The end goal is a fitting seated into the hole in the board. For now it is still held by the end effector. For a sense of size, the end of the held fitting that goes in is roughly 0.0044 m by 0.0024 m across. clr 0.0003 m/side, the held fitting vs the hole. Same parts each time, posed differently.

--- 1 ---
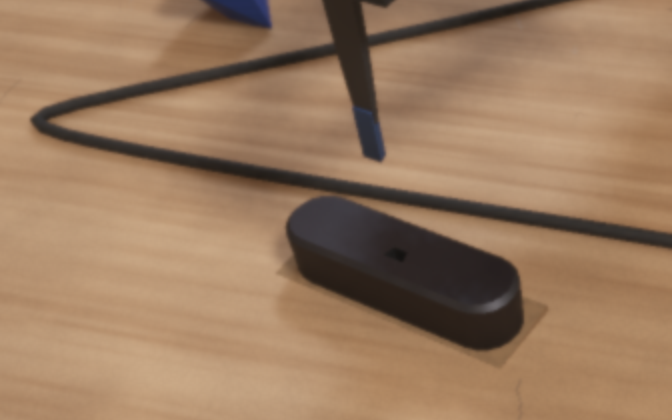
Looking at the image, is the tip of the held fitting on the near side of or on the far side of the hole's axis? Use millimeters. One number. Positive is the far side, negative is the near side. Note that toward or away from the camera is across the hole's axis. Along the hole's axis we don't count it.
-2
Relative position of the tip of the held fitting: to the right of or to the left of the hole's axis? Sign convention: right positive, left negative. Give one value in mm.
0
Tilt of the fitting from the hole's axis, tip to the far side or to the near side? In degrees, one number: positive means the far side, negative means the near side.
0
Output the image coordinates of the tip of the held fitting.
[376, 156]
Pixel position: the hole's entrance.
[397, 254]
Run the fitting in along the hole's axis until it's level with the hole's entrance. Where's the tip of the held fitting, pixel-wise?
[399, 259]
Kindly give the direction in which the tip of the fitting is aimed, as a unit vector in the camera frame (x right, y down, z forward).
[0.08, 0.64, 0.76]
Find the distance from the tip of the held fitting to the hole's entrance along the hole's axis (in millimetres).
28 mm

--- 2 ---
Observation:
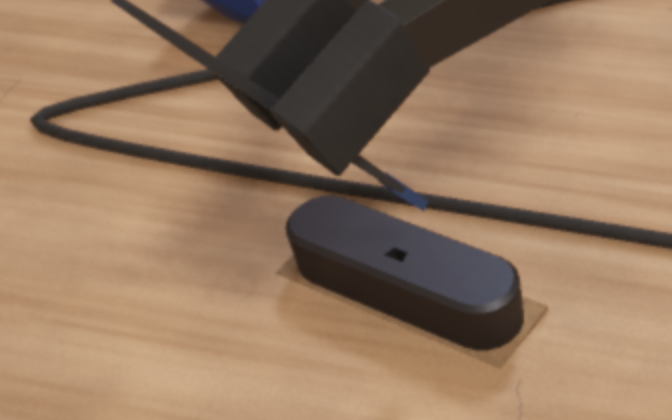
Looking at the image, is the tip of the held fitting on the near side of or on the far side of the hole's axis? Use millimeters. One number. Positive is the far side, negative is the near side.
-2
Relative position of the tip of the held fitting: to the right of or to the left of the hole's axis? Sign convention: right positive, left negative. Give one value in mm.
7
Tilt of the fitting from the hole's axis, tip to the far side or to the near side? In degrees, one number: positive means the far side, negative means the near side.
18
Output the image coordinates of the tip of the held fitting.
[420, 202]
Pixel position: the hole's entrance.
[397, 254]
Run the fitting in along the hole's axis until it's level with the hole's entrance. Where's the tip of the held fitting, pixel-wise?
[430, 252]
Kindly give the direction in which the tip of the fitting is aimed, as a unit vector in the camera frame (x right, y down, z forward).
[0.45, 0.24, 0.86]
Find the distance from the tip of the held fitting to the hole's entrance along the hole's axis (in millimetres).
14 mm

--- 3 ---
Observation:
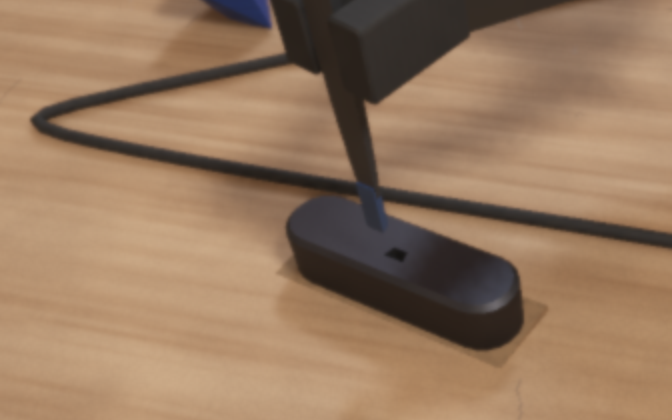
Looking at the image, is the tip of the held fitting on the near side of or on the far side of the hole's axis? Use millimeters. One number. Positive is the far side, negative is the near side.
-2
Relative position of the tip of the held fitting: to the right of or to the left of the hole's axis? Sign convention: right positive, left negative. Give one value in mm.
-2
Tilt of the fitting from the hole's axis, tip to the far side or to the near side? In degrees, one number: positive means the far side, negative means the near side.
0
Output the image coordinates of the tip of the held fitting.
[379, 226]
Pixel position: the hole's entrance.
[397, 254]
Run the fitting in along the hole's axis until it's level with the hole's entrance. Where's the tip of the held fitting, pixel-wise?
[388, 263]
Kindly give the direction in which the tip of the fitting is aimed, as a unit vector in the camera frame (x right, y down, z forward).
[0.09, 0.65, 0.76]
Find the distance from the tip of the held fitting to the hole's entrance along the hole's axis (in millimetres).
11 mm

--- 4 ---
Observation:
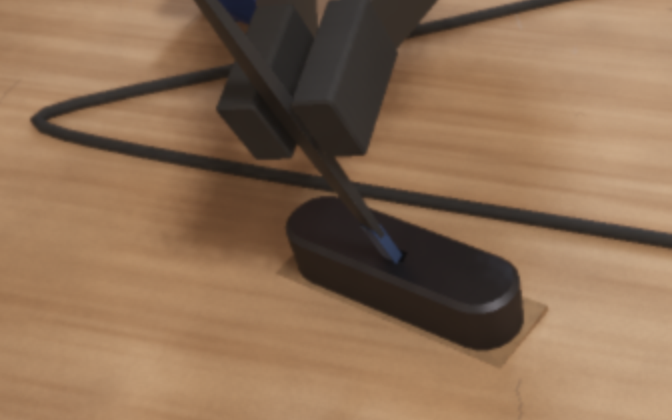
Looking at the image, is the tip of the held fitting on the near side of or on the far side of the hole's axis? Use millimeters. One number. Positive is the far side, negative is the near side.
-1
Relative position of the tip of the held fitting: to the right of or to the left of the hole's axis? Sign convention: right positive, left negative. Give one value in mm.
-1
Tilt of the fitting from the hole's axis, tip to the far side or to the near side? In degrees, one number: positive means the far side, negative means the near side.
6
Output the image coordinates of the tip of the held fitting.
[393, 256]
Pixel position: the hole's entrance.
[397, 254]
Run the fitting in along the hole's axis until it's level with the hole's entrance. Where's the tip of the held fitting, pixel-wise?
[393, 258]
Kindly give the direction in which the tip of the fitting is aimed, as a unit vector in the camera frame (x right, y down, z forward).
[0.31, 0.48, 0.82]
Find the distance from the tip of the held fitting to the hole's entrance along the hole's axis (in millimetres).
1 mm

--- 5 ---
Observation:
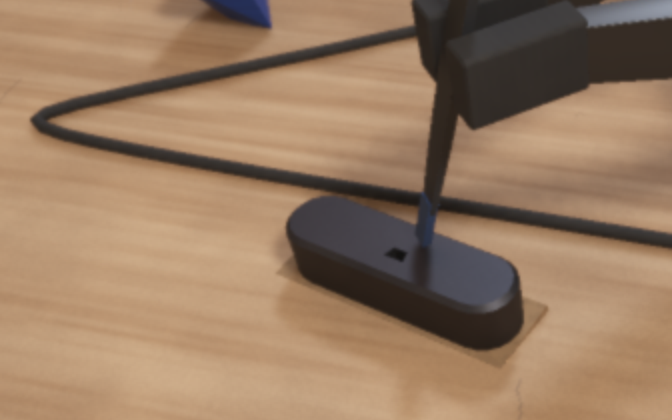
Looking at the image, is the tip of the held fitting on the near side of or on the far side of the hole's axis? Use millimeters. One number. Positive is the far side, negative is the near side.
1
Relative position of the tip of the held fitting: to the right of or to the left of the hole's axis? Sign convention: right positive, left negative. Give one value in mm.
6
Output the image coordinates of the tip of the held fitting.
[423, 240]
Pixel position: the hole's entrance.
[397, 254]
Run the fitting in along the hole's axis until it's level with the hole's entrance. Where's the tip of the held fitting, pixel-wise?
[424, 243]
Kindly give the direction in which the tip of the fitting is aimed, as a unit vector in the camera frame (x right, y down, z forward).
[-0.18, 0.67, 0.72]
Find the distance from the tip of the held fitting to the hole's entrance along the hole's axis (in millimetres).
1 mm

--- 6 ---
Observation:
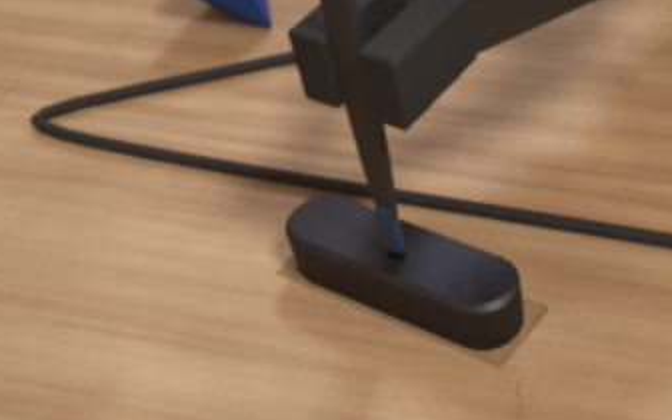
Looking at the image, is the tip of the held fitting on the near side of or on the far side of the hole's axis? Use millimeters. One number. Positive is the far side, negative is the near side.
0
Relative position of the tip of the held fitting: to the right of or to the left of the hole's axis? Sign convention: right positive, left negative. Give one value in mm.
0
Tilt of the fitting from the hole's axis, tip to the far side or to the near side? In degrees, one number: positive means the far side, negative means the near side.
0
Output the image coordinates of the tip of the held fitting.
[395, 247]
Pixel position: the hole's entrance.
[397, 254]
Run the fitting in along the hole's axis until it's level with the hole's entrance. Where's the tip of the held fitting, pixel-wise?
[397, 254]
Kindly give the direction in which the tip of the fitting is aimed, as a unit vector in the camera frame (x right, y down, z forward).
[0.08, 0.64, 0.76]
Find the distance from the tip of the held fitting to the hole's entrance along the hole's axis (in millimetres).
2 mm

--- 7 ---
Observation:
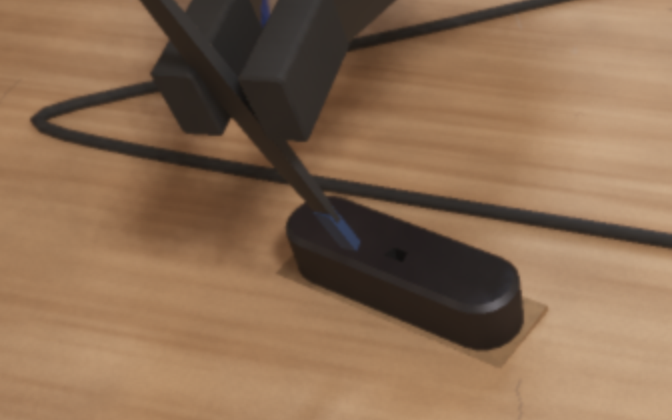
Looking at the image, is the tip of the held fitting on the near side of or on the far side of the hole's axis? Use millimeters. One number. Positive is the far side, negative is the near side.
-1
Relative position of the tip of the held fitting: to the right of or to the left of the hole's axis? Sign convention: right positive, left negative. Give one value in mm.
-9
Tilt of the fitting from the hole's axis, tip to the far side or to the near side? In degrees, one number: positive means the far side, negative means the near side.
3
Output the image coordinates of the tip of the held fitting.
[351, 245]
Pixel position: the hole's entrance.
[397, 254]
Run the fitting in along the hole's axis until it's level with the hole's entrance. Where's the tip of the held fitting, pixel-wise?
[358, 268]
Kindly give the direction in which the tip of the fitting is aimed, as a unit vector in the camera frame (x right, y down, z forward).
[0.35, 0.51, 0.78]
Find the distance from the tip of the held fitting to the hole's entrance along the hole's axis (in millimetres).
7 mm

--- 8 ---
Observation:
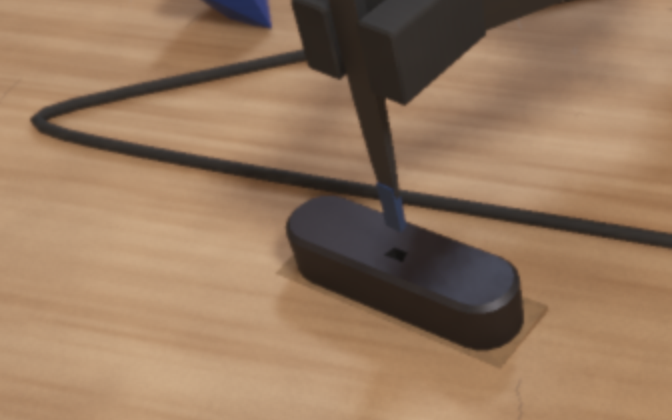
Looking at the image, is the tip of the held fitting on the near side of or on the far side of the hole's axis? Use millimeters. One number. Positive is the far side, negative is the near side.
0
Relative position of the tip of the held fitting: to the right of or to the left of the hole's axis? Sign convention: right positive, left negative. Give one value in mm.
1
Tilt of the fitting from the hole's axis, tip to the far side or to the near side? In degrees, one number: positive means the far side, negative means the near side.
0
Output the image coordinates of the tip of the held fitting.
[397, 226]
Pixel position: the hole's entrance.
[397, 254]
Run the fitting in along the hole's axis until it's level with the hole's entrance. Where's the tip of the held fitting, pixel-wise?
[403, 252]
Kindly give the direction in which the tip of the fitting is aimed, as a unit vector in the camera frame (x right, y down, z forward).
[0.08, 0.64, 0.76]
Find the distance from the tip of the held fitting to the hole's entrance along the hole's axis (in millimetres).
8 mm
